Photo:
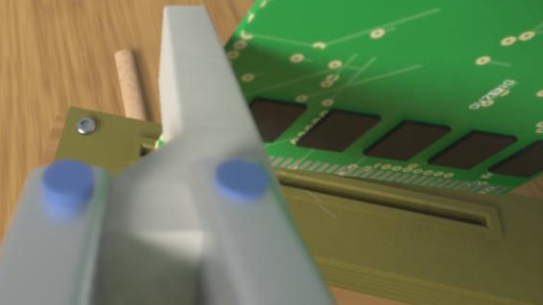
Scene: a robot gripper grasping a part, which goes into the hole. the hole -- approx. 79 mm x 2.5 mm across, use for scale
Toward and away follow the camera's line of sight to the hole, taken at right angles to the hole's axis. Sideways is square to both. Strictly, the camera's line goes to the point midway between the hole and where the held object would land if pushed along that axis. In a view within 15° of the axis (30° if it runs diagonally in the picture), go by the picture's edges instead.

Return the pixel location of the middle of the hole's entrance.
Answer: (308, 184)

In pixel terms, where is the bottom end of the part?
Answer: (338, 171)

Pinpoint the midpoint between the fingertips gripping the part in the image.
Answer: (466, 46)

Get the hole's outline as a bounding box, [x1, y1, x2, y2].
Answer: [145, 146, 485, 225]

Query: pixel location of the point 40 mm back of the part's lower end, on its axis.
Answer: (491, 54)

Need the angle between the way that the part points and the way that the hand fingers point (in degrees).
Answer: 68°

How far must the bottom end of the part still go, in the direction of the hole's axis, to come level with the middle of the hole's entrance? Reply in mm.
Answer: 19.2 mm

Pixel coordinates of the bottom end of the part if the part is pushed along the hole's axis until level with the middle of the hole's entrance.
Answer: (309, 212)

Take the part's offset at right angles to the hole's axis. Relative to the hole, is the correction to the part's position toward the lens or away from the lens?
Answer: Away from the lens

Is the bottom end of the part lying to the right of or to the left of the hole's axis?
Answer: Right

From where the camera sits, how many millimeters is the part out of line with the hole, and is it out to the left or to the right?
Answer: 3.5 mm, to the right

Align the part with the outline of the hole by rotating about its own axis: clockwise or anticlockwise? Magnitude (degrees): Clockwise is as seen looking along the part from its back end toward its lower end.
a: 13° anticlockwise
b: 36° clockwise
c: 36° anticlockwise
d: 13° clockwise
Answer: d
